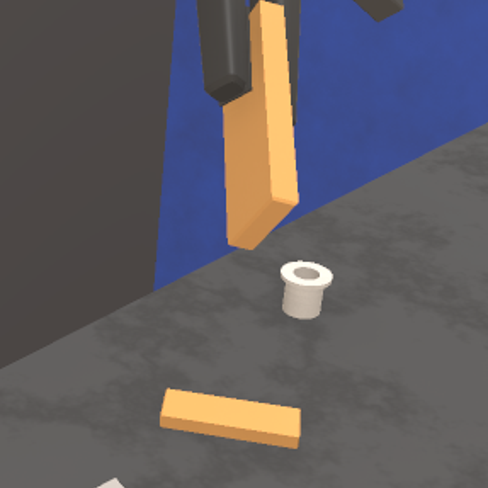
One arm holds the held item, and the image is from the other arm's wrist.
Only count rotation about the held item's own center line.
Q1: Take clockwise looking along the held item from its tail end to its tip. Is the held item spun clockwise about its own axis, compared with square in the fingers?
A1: Yes

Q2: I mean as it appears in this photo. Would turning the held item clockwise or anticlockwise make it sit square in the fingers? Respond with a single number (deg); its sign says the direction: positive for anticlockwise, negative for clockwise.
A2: -26

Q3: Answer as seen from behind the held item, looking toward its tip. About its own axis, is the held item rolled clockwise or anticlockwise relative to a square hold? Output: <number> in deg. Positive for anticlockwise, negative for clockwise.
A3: -26

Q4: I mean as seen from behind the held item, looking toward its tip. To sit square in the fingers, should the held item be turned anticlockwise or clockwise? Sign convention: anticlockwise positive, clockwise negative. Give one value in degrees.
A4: 26
